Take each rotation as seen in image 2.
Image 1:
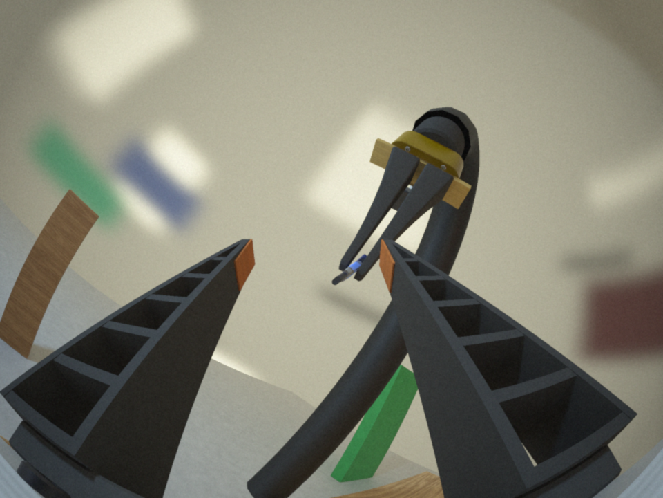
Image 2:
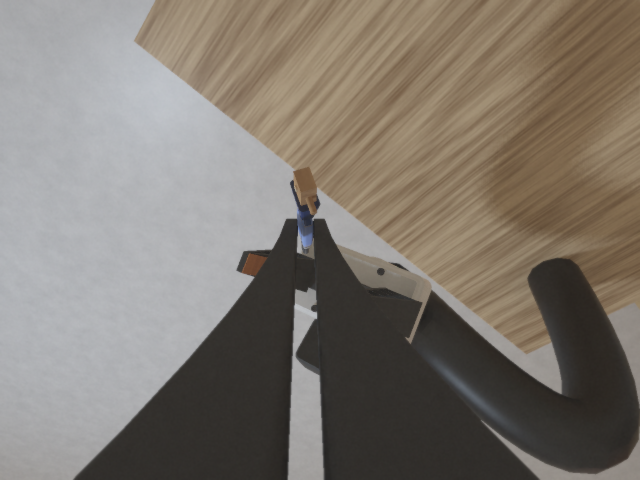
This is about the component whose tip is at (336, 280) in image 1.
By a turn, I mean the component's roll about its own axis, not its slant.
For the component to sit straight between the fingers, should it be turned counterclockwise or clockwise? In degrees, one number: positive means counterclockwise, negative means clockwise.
-18
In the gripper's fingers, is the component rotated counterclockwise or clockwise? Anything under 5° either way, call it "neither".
Counterclockwise
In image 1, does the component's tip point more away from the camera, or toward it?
Toward
